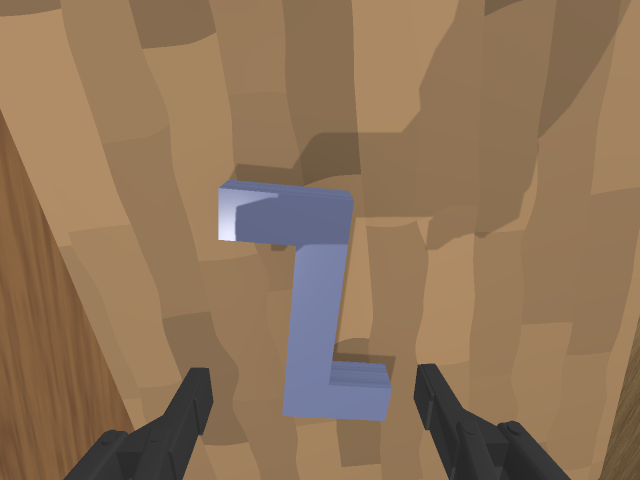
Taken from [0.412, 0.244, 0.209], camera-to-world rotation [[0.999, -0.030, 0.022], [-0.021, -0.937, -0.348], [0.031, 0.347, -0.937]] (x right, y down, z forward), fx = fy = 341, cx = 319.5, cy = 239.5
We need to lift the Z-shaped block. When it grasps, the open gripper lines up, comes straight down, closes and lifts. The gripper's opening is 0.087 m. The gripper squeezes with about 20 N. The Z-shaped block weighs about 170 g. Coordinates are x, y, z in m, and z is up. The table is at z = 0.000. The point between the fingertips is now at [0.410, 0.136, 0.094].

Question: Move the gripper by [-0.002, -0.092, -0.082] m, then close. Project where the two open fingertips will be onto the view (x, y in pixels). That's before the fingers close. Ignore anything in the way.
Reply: [255, 400] and [371, 398]

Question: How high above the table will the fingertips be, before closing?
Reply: 0.012 m

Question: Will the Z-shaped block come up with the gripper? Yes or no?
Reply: No

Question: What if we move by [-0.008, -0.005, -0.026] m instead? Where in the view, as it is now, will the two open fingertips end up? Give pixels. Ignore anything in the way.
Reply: [211, 355] and [384, 352]

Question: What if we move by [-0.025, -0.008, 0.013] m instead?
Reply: [142, 428] and [362, 423]

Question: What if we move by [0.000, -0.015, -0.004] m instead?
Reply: [218, 404] and [410, 400]

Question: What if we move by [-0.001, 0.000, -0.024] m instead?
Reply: [222, 348] and [399, 345]
